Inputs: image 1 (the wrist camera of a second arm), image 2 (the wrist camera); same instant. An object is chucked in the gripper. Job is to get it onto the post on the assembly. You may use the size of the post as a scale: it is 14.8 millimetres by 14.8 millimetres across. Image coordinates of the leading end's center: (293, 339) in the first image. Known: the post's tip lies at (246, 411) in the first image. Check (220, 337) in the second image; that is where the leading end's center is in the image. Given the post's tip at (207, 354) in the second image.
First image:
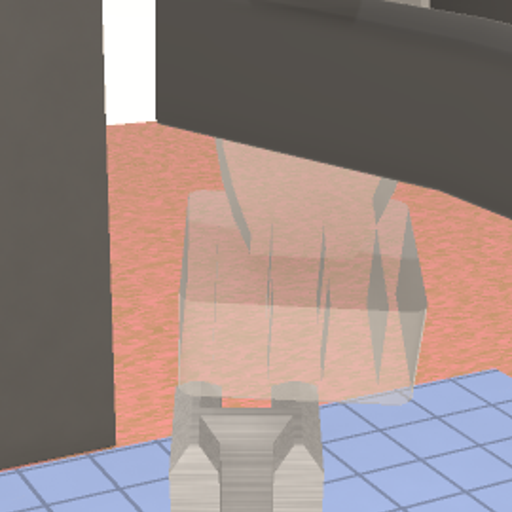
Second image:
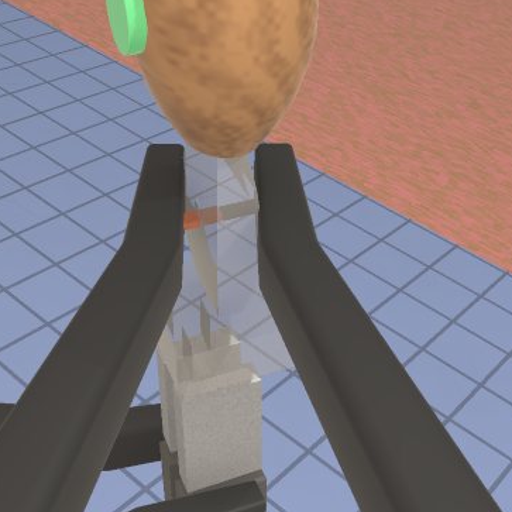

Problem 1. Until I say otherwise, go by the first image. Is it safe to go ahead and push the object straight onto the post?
No. Tilt the object's tail end 3 deg left, pivoting on its leading end. Move the object 4.4 mm left and 1.2 mm toward the camera. Then guide it straight on.

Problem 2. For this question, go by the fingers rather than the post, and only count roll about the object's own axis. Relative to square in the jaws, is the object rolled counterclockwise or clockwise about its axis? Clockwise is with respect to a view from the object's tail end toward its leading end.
Counterclockwise

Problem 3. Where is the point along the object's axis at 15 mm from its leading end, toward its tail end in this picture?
(306, 189)

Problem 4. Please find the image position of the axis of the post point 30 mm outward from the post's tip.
(246, 109)

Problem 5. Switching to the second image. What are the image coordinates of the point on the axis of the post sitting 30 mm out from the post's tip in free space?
(200, 217)

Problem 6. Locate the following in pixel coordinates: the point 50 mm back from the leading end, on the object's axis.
(219, 81)

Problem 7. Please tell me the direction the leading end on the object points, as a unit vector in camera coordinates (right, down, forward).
[0.01, 0.82, 0.58]

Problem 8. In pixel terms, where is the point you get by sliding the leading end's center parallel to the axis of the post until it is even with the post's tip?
(221, 370)

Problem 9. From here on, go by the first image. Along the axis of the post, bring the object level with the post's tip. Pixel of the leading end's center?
(291, 405)

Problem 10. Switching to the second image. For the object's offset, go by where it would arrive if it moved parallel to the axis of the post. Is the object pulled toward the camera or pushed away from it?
pulled

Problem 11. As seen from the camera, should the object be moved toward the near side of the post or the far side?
far
